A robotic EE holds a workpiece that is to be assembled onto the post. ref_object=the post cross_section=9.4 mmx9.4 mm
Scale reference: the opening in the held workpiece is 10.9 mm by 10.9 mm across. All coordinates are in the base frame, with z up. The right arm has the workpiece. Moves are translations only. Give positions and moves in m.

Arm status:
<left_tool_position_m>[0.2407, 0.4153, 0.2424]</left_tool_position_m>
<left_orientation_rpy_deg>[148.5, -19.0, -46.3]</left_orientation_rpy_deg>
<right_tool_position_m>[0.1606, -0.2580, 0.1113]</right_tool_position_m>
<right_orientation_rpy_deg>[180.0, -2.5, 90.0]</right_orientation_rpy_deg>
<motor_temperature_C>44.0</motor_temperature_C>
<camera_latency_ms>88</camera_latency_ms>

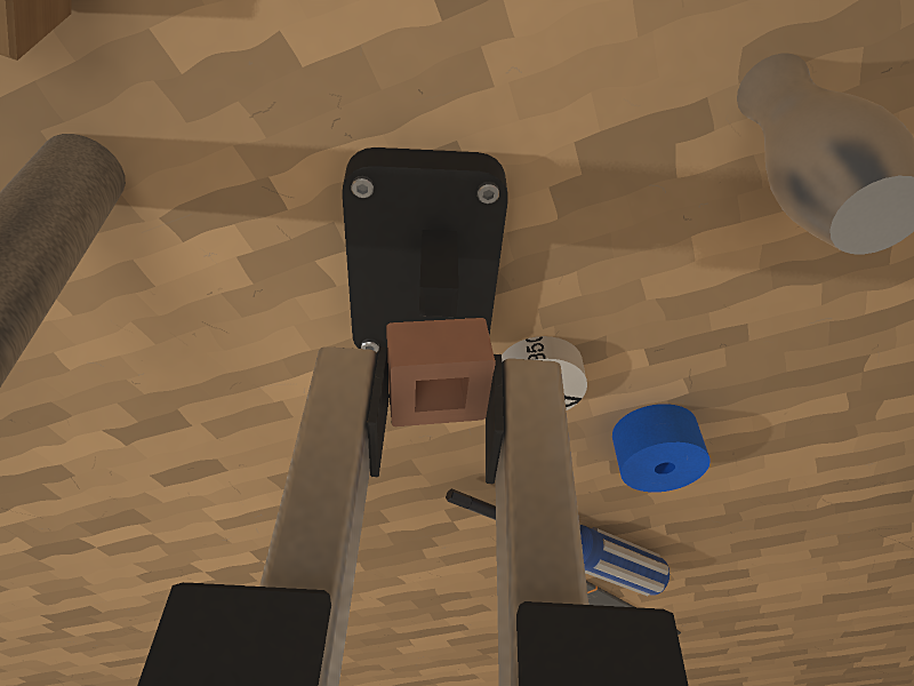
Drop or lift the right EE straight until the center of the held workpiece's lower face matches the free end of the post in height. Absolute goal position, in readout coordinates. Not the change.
[0.1606, -0.2580, 0.0920]
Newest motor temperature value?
44.0 C
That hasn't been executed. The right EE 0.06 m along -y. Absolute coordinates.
[0.1606, -0.3180, 0.1113]
